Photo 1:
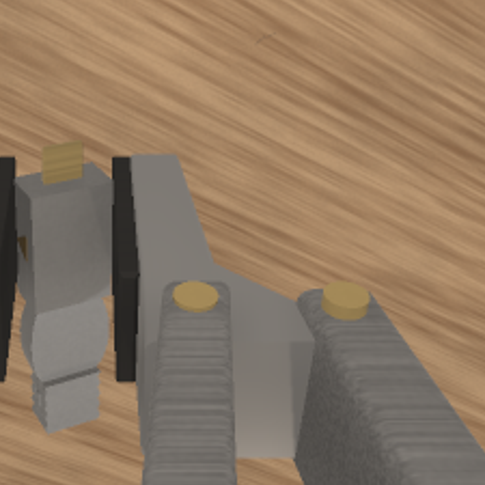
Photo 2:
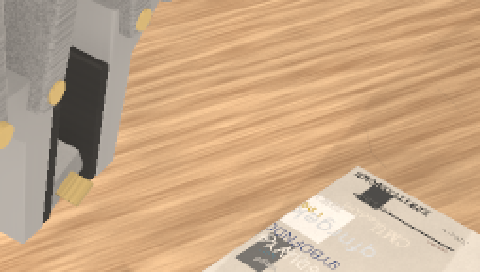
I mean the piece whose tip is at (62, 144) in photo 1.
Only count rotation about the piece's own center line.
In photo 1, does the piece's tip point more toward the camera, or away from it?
Toward
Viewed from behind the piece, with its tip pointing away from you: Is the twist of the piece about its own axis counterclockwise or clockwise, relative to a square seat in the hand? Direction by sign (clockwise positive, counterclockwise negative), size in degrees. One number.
25
